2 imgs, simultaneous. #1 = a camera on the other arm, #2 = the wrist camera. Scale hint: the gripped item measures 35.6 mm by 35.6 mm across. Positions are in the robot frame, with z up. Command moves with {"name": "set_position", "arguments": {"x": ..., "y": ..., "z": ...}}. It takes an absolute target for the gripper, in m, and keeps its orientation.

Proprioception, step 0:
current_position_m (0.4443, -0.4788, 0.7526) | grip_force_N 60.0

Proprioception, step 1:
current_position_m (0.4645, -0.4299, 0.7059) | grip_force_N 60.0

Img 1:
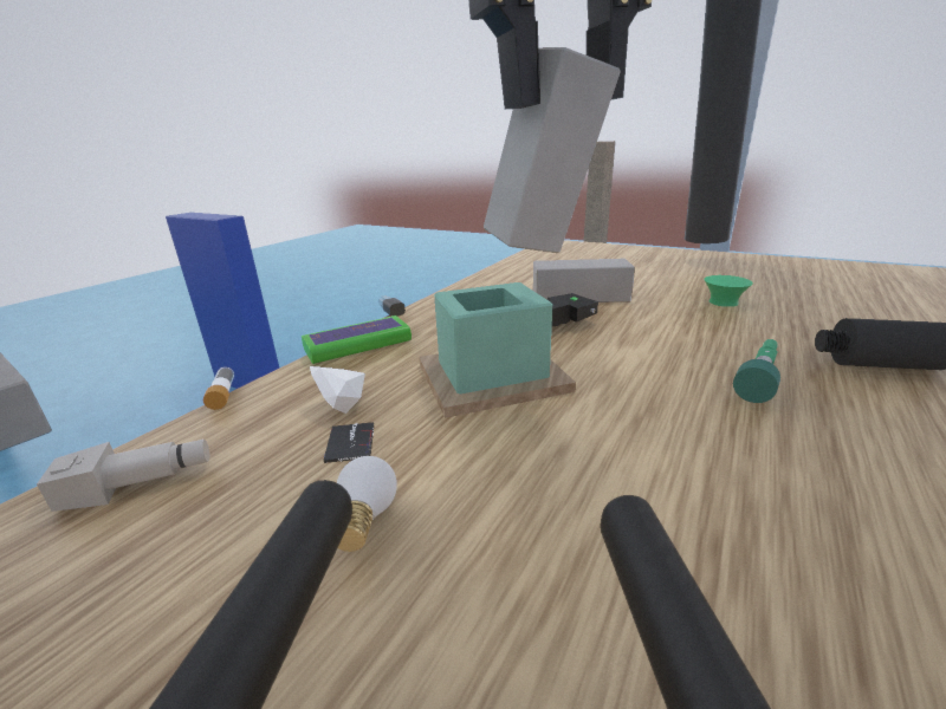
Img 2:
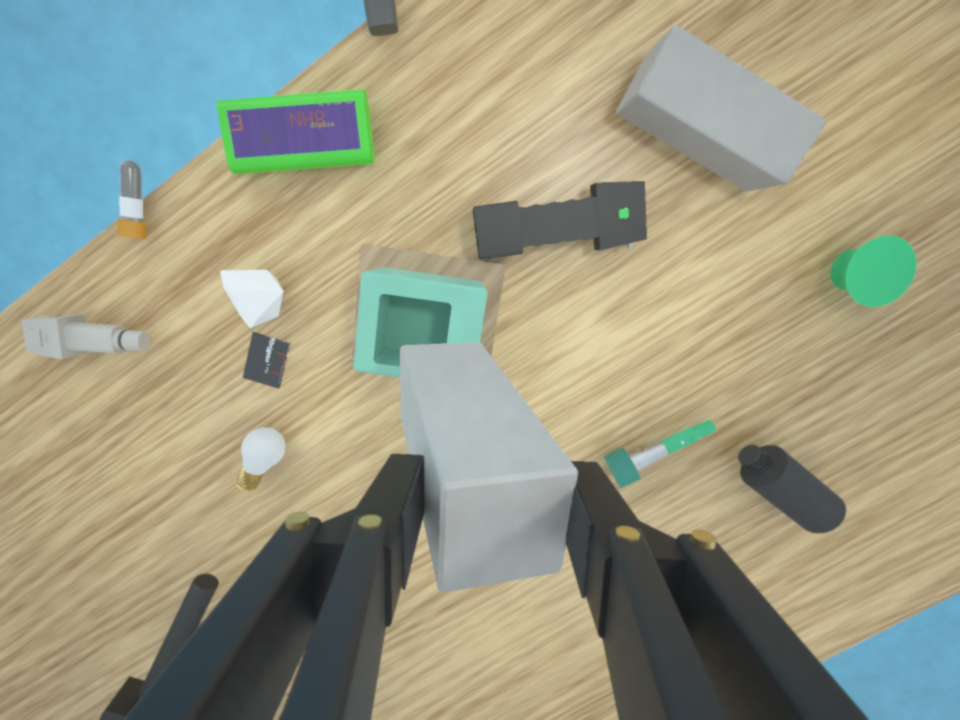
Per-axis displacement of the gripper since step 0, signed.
(0.0202, 0.0489, -0.0467)
